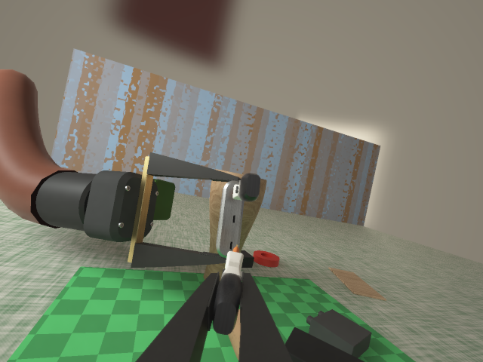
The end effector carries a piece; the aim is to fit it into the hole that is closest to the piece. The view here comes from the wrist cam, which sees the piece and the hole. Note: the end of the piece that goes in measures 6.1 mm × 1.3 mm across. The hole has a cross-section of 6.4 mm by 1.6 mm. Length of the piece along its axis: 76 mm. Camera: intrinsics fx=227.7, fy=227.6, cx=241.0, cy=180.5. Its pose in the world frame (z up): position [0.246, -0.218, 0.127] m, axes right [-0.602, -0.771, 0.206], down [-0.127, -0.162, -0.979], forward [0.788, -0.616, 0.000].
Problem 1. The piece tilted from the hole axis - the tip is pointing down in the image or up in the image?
Up

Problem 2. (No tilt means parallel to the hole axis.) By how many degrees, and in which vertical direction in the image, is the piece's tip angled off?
11° up

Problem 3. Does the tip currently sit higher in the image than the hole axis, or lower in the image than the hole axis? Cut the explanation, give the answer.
Higher

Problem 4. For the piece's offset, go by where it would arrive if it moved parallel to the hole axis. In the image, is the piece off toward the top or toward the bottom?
Top

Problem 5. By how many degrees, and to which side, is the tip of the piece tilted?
11° to the right

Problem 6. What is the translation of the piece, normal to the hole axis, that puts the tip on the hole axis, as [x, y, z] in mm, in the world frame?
[-0.3, 0.2, -2.4]

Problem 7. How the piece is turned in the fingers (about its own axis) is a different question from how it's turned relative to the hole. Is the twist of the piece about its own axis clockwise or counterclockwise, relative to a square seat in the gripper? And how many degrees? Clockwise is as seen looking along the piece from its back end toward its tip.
Unclear from this view: somewhere between 29 deg clockwise and 4 deg counterclockwise. I'd look again from closer, or from another side.

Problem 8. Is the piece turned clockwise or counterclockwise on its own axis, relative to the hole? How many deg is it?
Can't tell exactly from this view: probably between 23 deg clockwise and 10 deg counterclockwise. A closer look or another angle would help.

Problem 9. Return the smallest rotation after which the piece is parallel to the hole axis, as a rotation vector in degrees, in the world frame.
[8, 10, 9]
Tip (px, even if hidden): (236, 248)
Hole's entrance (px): (231, 245)
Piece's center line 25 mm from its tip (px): (234, 263)
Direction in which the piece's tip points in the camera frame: [0.04, -0.06, 1.00]

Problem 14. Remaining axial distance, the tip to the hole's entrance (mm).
Hard to tell from nearly end-on: roughly 21 to 42 mm. A side view would settle it.
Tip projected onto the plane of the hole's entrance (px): (231, 242)
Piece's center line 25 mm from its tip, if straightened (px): (242, 255)
